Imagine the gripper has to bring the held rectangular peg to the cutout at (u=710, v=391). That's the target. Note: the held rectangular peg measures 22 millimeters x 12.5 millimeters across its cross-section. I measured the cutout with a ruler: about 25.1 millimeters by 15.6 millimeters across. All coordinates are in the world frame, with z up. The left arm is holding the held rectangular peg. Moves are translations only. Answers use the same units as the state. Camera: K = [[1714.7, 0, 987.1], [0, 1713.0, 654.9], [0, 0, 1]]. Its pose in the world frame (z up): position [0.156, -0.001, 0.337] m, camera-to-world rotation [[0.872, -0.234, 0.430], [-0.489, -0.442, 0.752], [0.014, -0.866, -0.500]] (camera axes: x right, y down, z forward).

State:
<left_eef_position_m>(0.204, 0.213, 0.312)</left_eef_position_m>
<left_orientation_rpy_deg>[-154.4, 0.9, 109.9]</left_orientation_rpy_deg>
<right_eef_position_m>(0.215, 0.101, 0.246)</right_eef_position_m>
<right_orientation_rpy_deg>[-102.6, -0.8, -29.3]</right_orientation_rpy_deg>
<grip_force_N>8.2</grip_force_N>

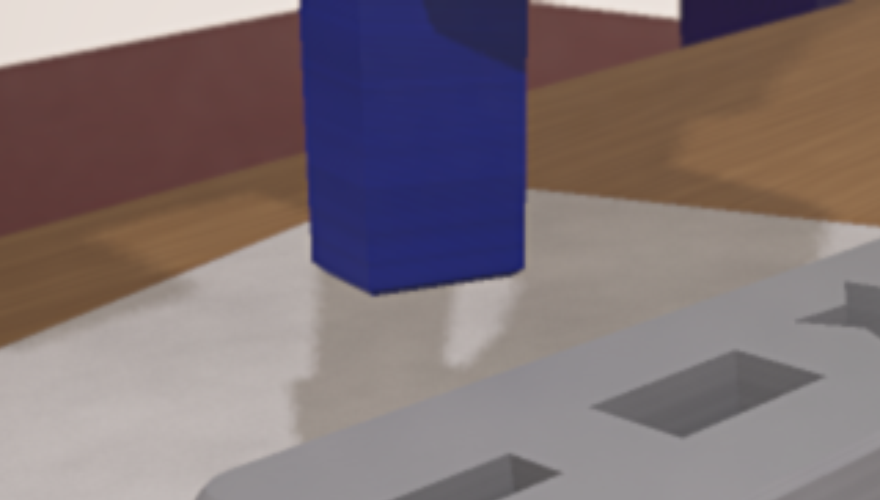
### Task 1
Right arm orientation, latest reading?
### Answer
[-102.6, -0.8, -29.3]
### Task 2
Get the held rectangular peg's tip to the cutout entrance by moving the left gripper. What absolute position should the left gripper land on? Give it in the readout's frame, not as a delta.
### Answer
(0.230, 0.184, 0.302)
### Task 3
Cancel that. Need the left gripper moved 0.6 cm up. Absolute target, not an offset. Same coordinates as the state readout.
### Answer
(0.204, 0.213, 0.318)
